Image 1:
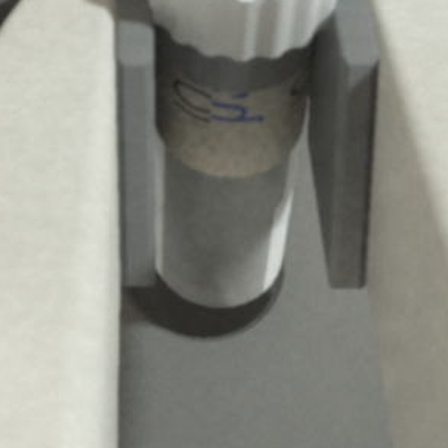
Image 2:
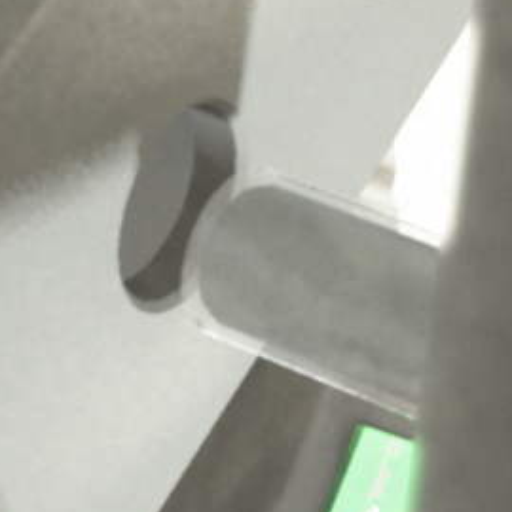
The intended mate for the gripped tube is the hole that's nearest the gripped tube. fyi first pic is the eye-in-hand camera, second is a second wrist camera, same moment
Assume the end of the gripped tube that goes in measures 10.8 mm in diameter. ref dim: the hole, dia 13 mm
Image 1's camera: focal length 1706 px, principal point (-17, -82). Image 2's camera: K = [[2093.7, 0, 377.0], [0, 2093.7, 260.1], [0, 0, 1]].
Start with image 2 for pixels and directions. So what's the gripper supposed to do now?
Move the gripped tube 1.4 mm up in the image. Then slide it straight in.

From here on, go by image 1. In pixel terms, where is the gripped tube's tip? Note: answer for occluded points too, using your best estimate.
(216, 251)

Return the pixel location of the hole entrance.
(200, 262)

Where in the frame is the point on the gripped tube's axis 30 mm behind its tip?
(232, 60)

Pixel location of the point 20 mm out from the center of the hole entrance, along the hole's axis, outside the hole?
(204, 148)

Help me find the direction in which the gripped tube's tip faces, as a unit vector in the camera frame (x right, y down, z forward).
[0.07, 0.59, 0.80]

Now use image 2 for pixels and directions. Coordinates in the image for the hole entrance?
(186, 206)

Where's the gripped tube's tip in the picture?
(226, 246)

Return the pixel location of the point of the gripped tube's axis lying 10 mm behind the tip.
(365, 301)

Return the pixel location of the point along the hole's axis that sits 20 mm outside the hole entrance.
(467, 311)

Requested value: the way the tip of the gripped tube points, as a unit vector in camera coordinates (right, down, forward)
[-0.86, -0.33, 0.40]

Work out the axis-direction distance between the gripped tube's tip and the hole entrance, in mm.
3.6 mm

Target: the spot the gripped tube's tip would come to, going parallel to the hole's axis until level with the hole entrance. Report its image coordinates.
(178, 228)

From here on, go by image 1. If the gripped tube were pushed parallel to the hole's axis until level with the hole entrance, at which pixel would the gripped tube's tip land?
(215, 270)

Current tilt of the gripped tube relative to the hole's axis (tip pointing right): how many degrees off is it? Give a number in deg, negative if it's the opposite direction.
-1
